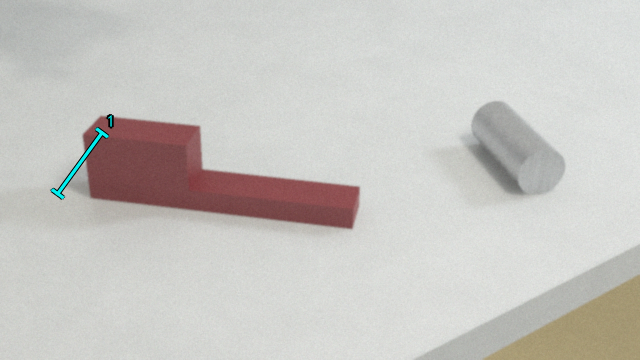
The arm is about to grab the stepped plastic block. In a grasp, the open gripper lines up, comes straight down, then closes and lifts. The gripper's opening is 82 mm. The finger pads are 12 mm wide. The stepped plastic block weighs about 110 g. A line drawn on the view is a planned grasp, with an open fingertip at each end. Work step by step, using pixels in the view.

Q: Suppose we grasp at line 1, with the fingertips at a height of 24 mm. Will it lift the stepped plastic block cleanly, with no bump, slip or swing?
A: Open fingertips: (57, 193) and (102, 132)
Way in: clear.
The fingers overlap it by 22 mm from their tips.
They only catch its edge, so the first finger pushes it aside.
Answer: No.
